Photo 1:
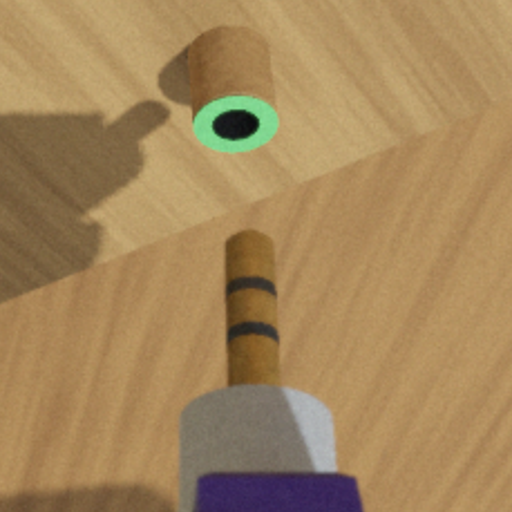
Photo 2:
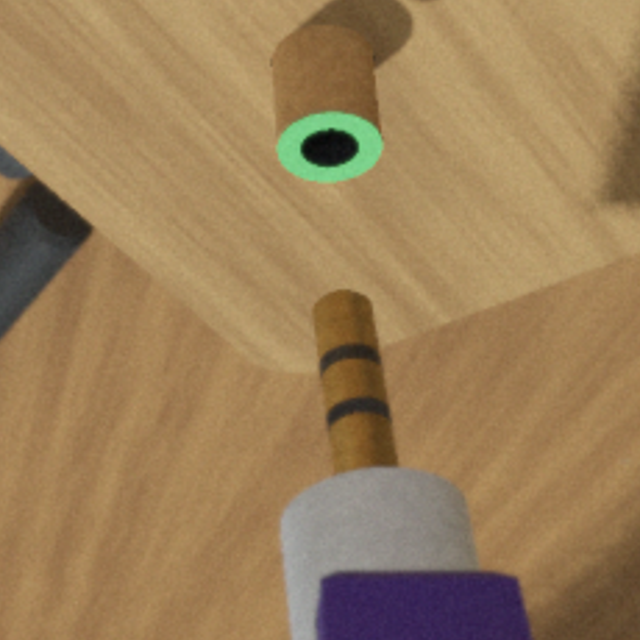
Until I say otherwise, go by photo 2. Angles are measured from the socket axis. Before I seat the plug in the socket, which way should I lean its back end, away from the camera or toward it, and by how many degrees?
Away from the camera, by 2 degrees.
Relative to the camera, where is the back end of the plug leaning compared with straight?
Toward the camera
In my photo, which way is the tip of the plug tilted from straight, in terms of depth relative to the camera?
Away from the camera
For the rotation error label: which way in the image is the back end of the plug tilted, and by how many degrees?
Right, 3°
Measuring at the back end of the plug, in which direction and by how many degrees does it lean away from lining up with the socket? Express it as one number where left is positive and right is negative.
-3°
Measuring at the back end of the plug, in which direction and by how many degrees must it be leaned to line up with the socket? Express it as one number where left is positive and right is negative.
+3°
